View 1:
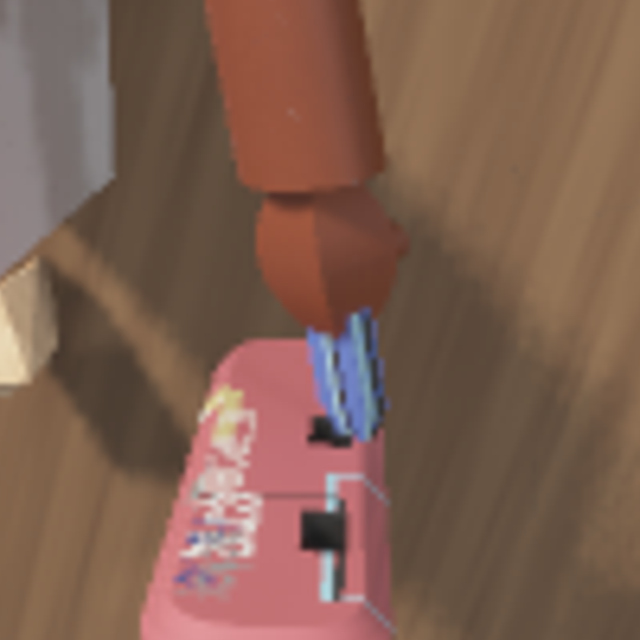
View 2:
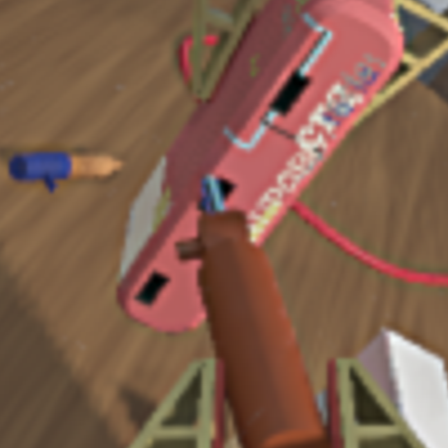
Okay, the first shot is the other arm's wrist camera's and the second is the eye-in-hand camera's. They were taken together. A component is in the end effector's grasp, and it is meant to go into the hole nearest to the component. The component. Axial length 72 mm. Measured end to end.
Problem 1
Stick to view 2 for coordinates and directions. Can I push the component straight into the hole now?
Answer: No. Swing the component's tail end 11.8° left, pivoting on its tip. Twist it 36.8° clockwise, as seen from its tail end. Shift the component 1.7 mm right and 2.8 mm away from the camera. Then guide it straight in.

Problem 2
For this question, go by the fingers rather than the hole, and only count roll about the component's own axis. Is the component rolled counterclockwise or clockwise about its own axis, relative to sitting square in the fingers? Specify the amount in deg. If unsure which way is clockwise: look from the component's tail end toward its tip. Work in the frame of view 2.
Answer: Unclear from this view: probably between 4.0° clockwise and 27.0° counterclockwise. A closer look or another angle would help.

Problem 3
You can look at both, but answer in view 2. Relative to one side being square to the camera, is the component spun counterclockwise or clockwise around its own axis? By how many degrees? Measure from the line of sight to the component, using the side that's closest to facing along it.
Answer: Can't tell exactly from this view: probably between 20.0° clockwise and 11.0° counterclockwise. I'd look again from closer, or from another side.
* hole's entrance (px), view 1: (329, 431)
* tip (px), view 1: (357, 434)
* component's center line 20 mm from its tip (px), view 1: (326, 250)
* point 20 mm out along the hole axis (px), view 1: (334, 242)
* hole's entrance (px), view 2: (215, 197)
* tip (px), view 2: (207, 185)
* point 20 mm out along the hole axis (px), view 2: (211, 259)
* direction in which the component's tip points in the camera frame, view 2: [-0.21, -0.65, 0.73]
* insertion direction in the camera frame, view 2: [-0.01, -0.65, 0.76]
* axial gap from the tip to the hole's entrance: 0.4 mm
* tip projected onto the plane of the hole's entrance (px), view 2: (207, 184)
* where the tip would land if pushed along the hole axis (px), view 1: (356, 437)
